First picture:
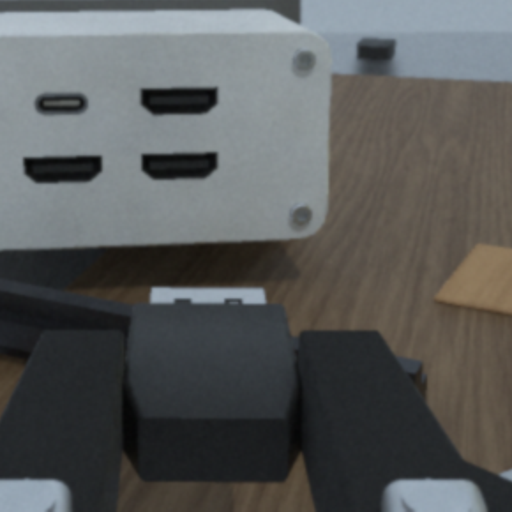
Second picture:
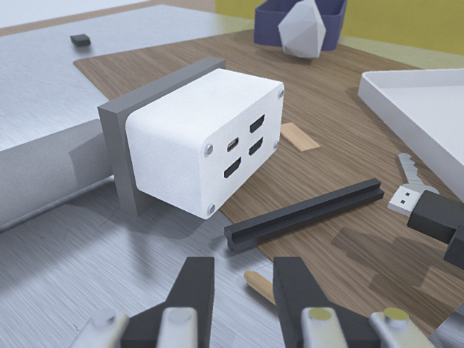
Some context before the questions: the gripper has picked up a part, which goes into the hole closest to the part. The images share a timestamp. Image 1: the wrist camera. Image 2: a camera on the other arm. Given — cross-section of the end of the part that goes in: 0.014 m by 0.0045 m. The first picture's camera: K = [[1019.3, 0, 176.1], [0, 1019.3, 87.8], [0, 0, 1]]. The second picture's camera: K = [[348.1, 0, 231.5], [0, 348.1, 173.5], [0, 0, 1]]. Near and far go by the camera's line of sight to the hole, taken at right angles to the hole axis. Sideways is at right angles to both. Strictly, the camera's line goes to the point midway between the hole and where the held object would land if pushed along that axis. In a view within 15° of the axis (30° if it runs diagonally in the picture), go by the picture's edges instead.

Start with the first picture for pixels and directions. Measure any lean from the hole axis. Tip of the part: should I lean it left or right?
Left.
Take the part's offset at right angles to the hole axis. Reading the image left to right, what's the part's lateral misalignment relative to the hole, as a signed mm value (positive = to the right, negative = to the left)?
-4 mm
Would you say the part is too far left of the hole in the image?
Yes
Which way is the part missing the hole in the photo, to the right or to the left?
It's missing it to the left.
